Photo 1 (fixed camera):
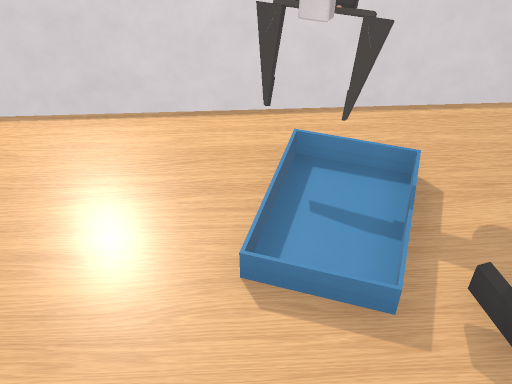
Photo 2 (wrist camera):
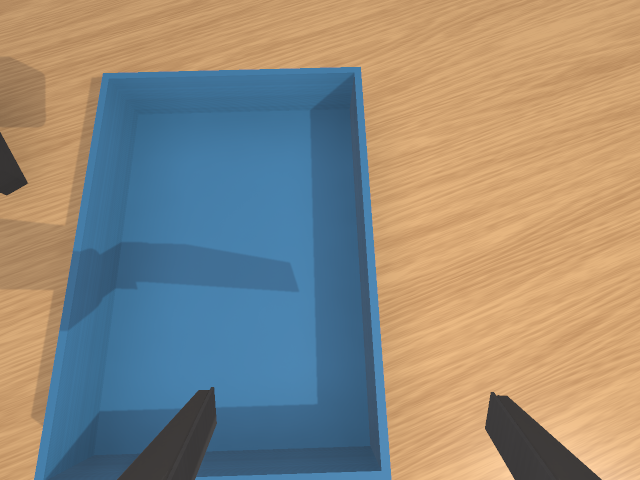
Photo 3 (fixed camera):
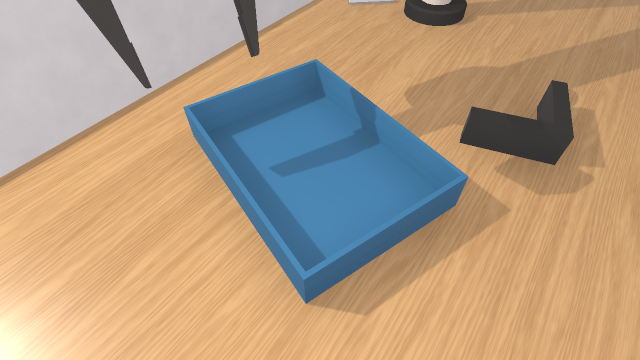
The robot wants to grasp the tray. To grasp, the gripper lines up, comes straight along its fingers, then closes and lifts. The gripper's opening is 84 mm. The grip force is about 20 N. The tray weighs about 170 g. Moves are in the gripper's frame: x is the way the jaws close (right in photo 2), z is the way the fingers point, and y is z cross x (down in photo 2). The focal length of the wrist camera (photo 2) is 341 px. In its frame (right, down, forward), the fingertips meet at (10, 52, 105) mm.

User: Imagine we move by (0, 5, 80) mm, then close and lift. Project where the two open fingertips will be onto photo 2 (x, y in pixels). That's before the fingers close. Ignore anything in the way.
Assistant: (261, 306) and (416, 308)

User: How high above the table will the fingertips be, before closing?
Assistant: 15 mm

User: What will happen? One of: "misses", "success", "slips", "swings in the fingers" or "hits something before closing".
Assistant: success

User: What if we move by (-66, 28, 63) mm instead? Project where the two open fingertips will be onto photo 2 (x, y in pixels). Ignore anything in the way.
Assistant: (127, 360) and (291, 363)

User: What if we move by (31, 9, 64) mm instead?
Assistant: (317, 329) and (486, 332)

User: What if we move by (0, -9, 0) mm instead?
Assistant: (213, 379) and (491, 384)

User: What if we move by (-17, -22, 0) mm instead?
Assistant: (155, 341) and (441, 346)
